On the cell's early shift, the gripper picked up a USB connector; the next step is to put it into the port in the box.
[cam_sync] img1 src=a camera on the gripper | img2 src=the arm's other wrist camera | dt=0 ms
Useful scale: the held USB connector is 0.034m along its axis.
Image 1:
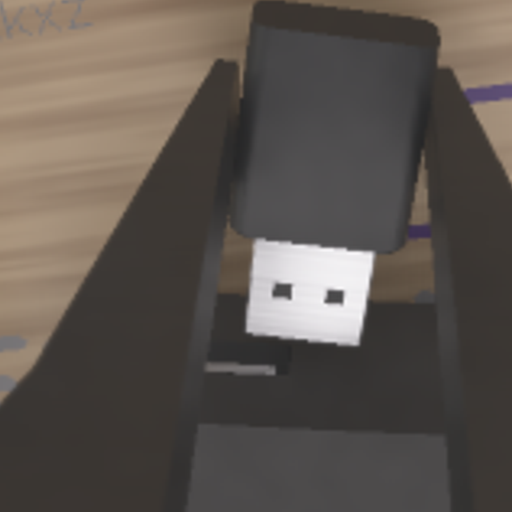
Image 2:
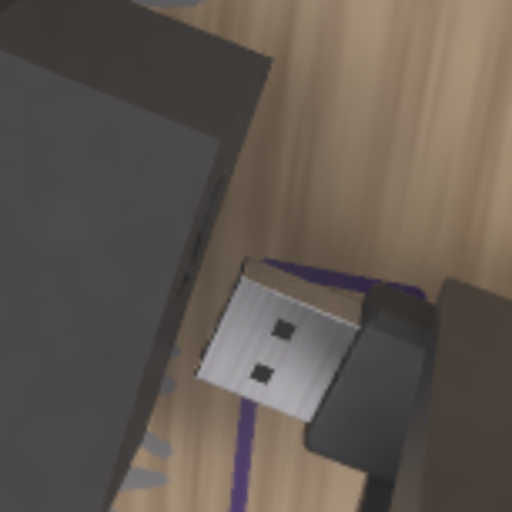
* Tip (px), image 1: [302, 329]
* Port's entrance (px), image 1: [230, 356]
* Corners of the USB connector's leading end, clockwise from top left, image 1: [246, 310], [359, 323], [359, 347], [243, 334]
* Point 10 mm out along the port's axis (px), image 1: [231, 279]
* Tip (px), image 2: [218, 315]
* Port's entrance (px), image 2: [200, 235]
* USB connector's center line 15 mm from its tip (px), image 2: [366, 376]
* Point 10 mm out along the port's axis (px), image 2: [304, 276]
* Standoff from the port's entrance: 4.0 mm
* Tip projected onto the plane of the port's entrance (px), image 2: [179, 300]
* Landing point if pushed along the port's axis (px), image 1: [301, 358]
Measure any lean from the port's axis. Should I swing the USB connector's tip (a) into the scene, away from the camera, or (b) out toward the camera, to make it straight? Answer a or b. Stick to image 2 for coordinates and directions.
a
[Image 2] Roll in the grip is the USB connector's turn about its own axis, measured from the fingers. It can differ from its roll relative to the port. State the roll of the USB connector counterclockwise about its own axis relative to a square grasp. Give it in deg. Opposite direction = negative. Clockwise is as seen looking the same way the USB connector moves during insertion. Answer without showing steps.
0
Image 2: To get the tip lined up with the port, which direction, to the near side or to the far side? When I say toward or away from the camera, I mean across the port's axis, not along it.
Near side
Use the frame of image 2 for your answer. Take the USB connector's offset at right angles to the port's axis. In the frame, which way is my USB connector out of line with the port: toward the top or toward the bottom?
bottom
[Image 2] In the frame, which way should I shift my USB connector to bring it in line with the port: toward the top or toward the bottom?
top
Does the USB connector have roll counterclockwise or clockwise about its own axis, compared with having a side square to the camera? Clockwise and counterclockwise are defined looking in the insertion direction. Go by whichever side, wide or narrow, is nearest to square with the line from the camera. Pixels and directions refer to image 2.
Counterclockwise
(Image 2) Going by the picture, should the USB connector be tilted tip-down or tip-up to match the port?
tip-down
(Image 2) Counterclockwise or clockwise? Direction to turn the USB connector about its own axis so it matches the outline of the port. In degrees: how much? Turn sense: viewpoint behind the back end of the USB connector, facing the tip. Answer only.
0 degrees
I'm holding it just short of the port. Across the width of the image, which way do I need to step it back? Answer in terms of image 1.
To the left.
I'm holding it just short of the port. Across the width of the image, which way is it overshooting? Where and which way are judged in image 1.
To the right.
